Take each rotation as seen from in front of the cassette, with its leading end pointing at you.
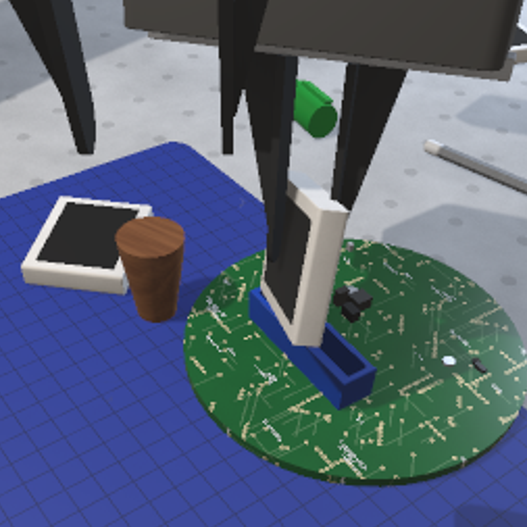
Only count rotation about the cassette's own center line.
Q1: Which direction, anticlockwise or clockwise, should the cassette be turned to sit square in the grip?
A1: anticlockwise
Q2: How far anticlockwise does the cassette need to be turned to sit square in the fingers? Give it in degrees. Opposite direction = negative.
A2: 30
